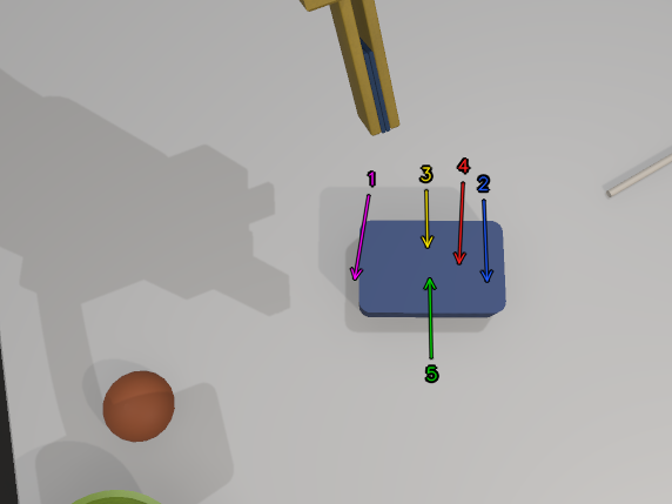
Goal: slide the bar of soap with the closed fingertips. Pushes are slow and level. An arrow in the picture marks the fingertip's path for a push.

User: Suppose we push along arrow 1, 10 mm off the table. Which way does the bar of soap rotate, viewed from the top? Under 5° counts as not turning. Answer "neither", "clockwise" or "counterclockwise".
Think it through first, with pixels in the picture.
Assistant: The push goes from (368, 195) to (354, 278).
In the picture, it goes mostly down.
The center of mass is at (429, 269).
The push's line passes left of the center of mass.
Pushing down, left of the center of mass, turns it counterclockwise.
Answer: counterclockwise
